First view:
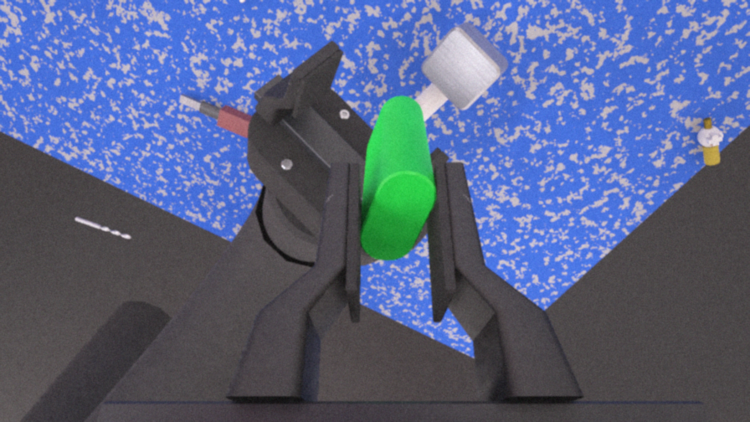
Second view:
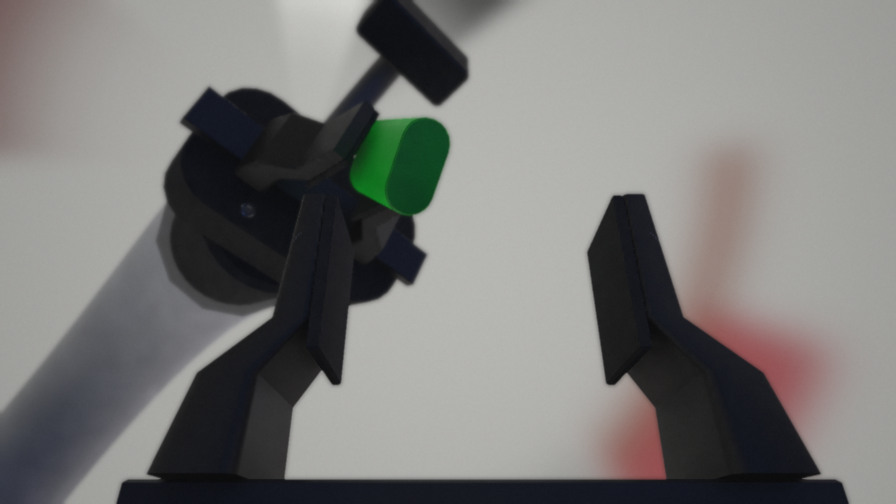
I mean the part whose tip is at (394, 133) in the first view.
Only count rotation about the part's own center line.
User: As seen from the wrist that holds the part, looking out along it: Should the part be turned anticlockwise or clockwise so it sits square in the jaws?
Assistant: anticlockwise
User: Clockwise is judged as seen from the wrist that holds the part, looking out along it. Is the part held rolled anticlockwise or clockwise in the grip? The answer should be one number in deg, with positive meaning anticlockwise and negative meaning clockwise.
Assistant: -19
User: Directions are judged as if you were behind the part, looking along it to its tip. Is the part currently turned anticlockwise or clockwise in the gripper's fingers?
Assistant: clockwise
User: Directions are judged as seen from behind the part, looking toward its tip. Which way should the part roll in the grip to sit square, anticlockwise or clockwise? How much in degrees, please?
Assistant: 19 deg anticlockwise
